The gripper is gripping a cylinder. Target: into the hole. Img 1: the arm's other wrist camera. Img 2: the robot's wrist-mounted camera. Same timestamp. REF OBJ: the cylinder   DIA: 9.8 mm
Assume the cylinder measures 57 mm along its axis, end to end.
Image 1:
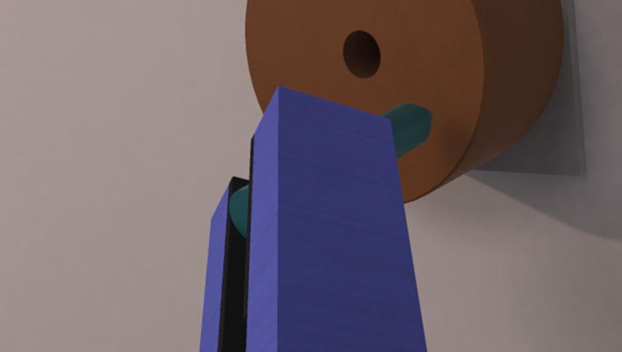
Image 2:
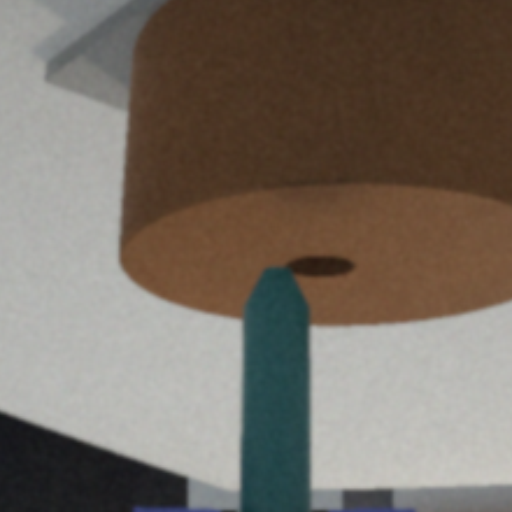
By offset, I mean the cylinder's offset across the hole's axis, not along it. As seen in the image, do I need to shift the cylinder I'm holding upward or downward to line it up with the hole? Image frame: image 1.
upward
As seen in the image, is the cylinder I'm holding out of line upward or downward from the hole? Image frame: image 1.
downward
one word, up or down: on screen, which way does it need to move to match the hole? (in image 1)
up
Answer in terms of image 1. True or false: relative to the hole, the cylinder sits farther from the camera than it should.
False
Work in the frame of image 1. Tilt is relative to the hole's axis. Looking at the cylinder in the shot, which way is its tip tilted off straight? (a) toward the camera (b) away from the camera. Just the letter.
b
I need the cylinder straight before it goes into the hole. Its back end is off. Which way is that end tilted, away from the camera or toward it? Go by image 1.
Toward the camera.
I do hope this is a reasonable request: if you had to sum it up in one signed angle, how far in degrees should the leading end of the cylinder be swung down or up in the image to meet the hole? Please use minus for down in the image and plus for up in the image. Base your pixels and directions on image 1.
-4°
